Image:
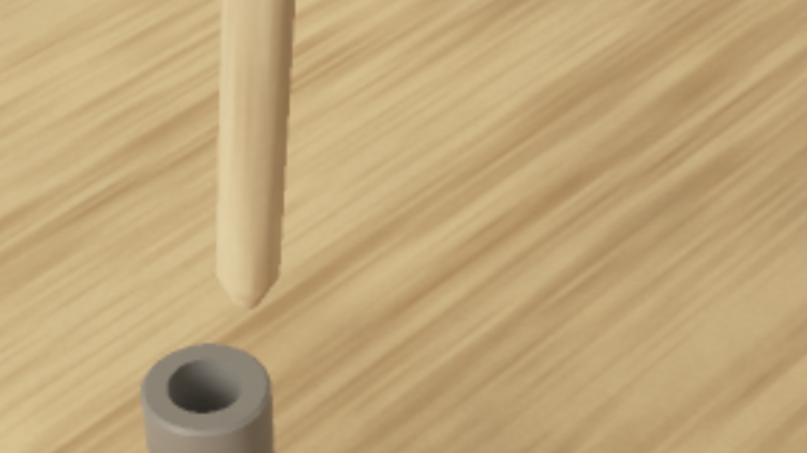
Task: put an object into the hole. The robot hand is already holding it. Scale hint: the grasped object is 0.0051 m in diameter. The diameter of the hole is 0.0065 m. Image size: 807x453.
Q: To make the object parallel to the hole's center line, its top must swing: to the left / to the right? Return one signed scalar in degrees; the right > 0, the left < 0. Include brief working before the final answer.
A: Tip at (246, 301)
20 mm back along its center line: (255, 82)
If it were straight, that would be at (233, 89)
The difference has a component of 22.5 px to the right
At about 13.99 px/mm, that's 22.5 / 13.99 = 1.6 mm
Its top leans asin(1.6 / 20) = 5° that way, so its tip points to the left
Final answer: -5
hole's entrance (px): (205, 385)
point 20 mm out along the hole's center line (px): (187, 194)

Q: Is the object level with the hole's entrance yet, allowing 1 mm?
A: no
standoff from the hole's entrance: 8.4 mm
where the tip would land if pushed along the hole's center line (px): (251, 376)
